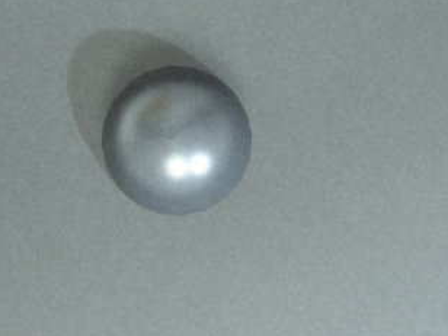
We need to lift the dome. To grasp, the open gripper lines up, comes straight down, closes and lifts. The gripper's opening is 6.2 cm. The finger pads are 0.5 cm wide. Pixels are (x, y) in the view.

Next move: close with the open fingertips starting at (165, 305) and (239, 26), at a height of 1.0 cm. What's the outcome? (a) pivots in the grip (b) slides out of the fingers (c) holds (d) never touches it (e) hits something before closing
b
